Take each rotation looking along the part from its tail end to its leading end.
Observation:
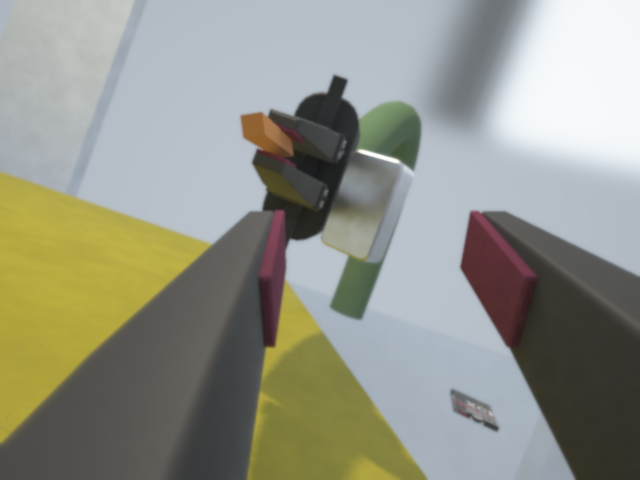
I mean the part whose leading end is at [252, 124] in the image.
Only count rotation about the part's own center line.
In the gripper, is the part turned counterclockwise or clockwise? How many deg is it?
clockwise, 28°
